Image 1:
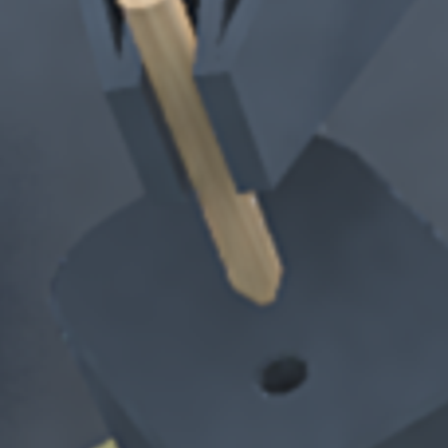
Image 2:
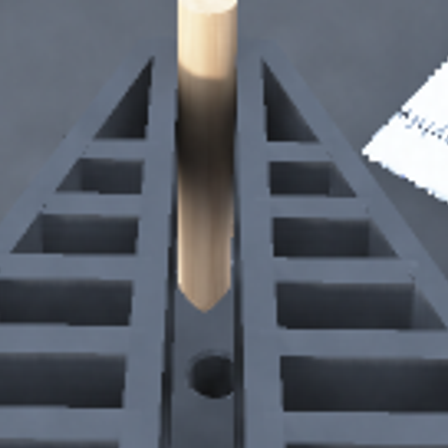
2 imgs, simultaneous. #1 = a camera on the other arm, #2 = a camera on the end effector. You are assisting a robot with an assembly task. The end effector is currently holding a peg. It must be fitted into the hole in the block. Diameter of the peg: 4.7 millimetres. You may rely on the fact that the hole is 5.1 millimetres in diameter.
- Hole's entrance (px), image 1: [282, 373]
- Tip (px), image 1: [265, 297]
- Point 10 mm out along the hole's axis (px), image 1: [252, 296]
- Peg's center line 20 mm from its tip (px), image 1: [200, 129]
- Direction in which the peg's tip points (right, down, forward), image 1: [0.24, 0.63, 0.74]
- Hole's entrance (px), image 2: [215, 373]
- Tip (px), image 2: [204, 303]
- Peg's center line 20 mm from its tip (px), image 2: [206, 138]
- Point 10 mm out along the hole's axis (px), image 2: [216, 300]
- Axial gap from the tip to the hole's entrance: 9.6 mm
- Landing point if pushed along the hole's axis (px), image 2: [203, 373]
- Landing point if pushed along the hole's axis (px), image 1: [293, 371]
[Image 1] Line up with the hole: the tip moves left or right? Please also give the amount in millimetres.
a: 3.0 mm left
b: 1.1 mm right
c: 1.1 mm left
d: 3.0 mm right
c
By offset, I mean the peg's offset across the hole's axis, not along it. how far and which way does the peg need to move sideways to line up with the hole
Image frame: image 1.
1.1 mm left
